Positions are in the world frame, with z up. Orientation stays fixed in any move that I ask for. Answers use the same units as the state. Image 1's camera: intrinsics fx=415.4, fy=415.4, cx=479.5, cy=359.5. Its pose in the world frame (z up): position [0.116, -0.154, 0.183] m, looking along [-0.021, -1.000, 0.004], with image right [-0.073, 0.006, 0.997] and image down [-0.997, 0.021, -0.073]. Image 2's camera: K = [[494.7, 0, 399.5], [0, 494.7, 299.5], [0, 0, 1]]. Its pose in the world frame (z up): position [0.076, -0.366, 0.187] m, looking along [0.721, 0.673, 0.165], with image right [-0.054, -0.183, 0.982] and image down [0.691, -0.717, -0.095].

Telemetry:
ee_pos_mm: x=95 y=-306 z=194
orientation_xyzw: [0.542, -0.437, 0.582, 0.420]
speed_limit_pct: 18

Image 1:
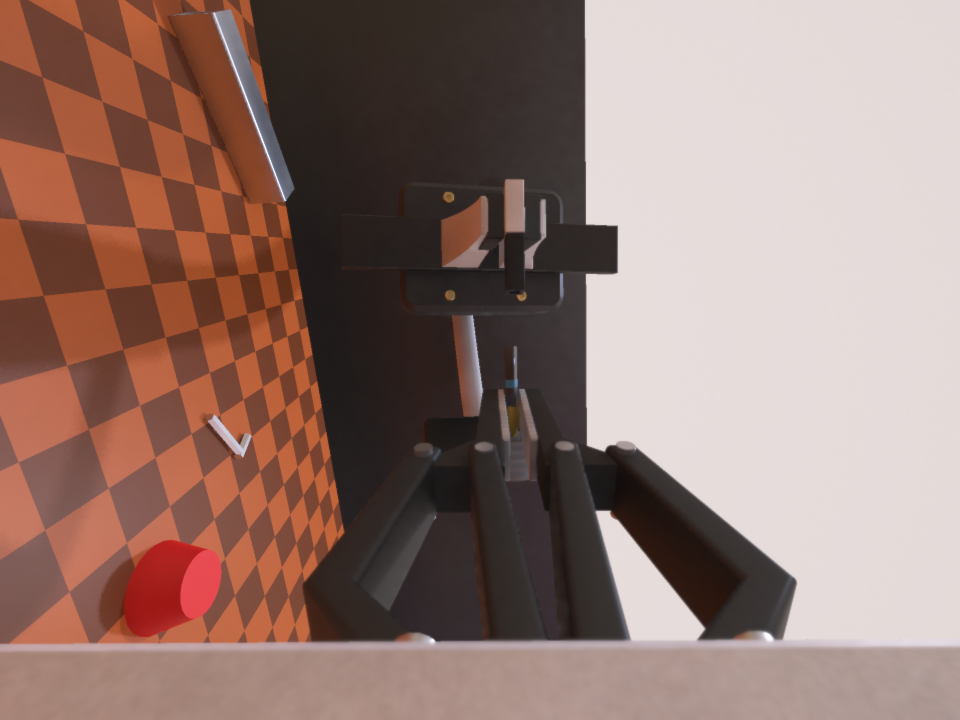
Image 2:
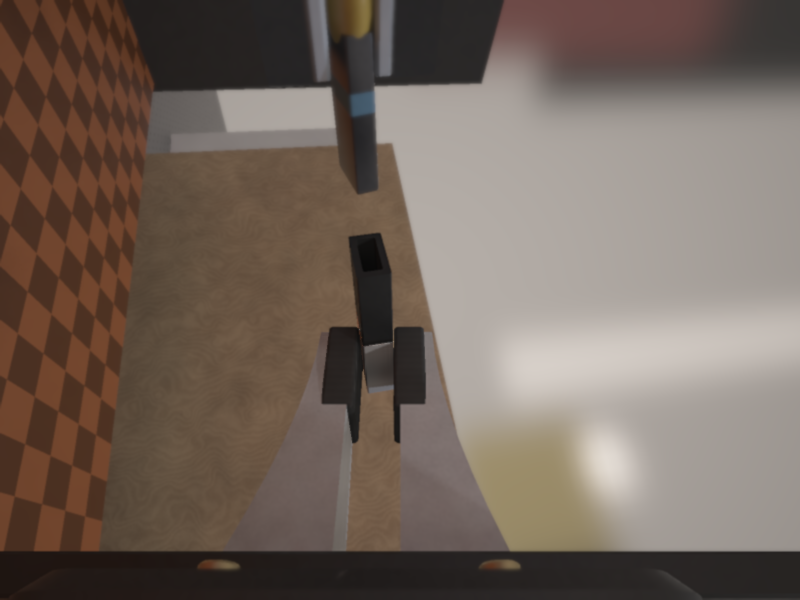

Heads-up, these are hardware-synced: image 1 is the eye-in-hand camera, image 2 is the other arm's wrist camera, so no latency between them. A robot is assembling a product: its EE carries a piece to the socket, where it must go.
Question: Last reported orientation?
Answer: [0.542, -0.437, 0.582, 0.420]
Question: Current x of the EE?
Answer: 95
